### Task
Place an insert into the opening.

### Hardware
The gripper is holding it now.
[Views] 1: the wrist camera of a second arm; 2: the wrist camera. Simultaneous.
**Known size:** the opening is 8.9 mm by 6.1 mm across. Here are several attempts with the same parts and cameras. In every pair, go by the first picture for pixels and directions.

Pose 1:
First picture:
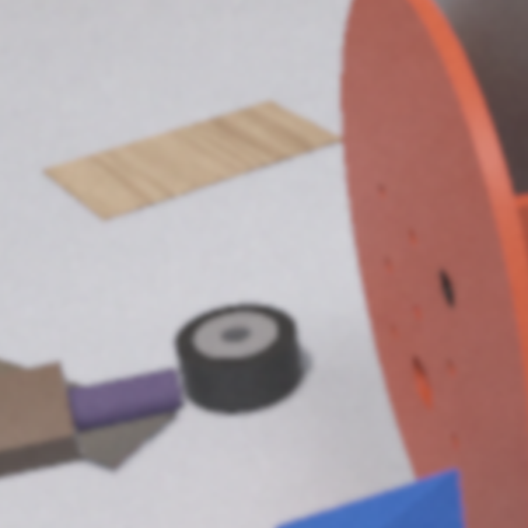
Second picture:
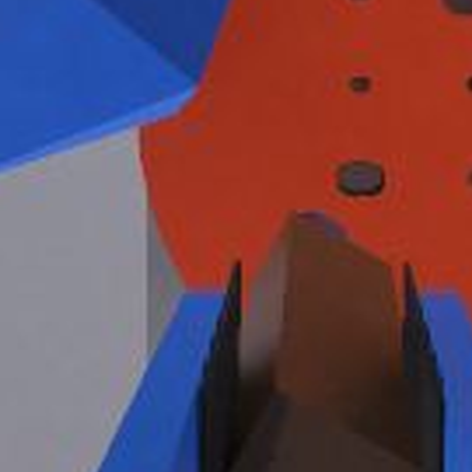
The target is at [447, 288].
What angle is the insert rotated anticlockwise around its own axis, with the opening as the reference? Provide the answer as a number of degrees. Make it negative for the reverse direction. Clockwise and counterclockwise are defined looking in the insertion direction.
-29

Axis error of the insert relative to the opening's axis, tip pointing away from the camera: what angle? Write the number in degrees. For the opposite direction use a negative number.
0

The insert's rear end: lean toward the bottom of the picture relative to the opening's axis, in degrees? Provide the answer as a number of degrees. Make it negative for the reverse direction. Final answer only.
0

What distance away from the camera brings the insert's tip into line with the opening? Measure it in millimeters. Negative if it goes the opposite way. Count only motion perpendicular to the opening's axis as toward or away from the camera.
4.3

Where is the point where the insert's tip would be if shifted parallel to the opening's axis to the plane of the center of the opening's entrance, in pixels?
[461, 327]

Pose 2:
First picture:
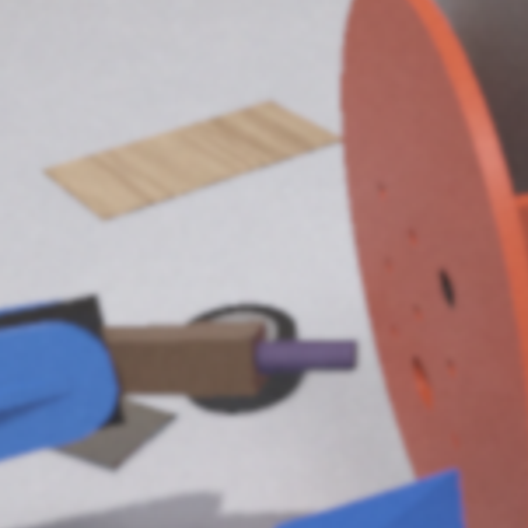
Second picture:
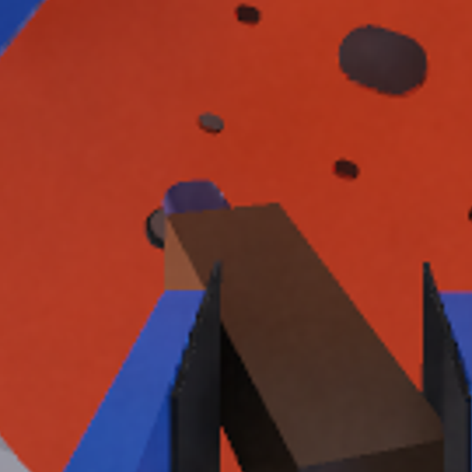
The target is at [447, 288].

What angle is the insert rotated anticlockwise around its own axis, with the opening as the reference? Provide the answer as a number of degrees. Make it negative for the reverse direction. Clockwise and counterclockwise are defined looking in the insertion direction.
19

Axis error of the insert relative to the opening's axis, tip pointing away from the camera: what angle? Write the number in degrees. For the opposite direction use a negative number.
-18

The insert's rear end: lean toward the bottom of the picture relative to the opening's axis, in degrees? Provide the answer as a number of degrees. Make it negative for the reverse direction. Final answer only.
-11

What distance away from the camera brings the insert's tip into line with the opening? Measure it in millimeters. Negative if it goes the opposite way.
-7.7

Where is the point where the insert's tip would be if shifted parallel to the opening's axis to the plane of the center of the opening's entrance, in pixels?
[447, 335]

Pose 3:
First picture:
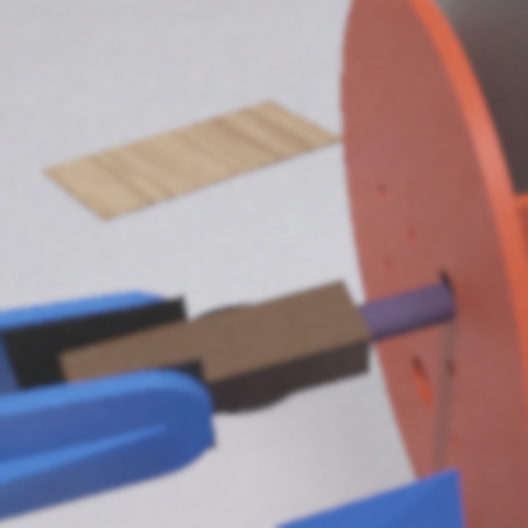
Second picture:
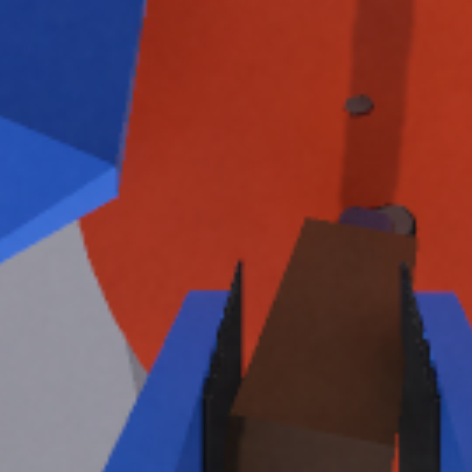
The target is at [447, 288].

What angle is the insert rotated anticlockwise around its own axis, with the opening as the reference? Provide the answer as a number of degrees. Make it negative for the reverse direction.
-20

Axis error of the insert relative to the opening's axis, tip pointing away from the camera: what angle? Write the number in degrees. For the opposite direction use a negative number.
6

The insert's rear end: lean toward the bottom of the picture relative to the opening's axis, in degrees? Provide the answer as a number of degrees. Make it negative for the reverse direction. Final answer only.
3

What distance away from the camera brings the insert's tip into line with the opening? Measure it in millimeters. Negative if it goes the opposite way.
1.6

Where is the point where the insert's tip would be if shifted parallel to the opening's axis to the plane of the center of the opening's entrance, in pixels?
[451, 300]
